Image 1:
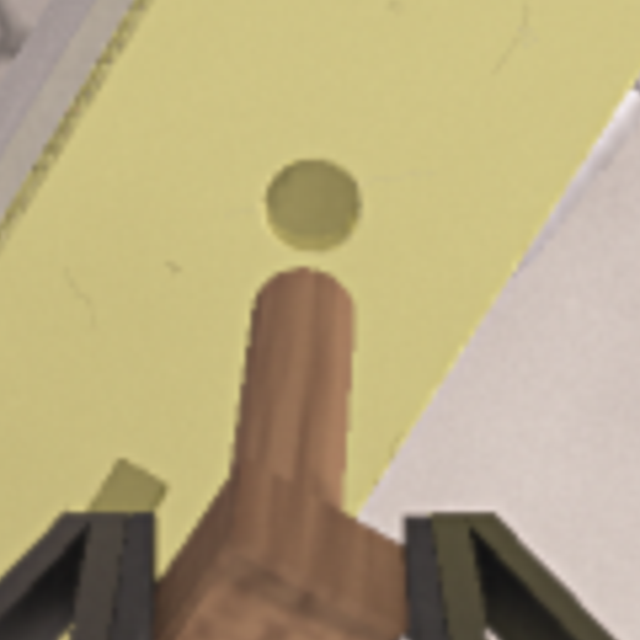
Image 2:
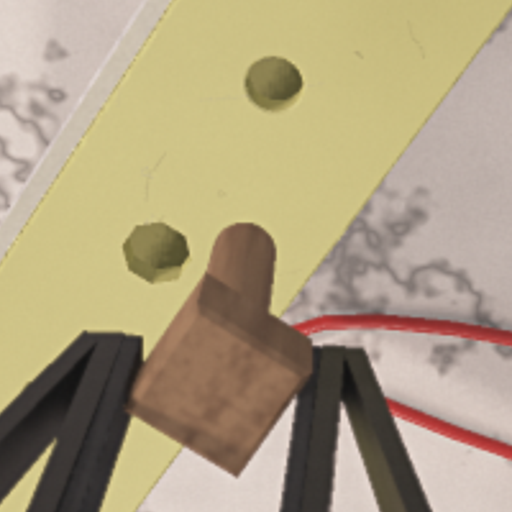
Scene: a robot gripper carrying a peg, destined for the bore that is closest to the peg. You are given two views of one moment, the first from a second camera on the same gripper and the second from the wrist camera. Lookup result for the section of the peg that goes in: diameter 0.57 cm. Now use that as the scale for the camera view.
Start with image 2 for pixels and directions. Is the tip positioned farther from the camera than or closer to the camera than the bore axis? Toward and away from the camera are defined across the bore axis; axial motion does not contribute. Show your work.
Image 2: tip at [244, 252], bore at [274, 84]
Image 1: tip at [303, 313], bore at [311, 206]
Let g be the gap along the axis, d the offset away from image 2's camera, and s the offset to the right in image 2
s ≈ 1.4 mm
In image 2 it looks 15.2 mm out along the axis: 0.32 g + 0.95 d - 0.01 s = 15.2
In image 1 it looks 5.9 mm out along the axis: 0.23 g - 0.94 d - 0.25 s = 5.9
Solving: g = 39.0 mm, d = 2.9 mm
Answer: farther
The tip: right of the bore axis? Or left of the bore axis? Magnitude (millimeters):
right, 1.4 mm
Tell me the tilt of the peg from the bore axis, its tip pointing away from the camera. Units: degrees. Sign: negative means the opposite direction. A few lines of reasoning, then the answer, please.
If it were straight, the peg would be seen about 25° from end-on
It's seen about 15° from end-on
Its rear end leans 25 - 15 = 10° closer to the camera, so its tip points farther from the camera
Answer: 10
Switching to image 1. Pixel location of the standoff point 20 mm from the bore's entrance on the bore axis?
[314, 280]
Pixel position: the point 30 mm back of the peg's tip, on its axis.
[275, 583]
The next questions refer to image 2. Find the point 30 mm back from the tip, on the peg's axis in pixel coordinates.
[223, 359]
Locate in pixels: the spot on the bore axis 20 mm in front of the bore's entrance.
[257, 147]
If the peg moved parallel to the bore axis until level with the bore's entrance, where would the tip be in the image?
[280, 111]
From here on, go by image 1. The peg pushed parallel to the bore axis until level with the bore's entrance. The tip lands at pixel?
[299, 162]
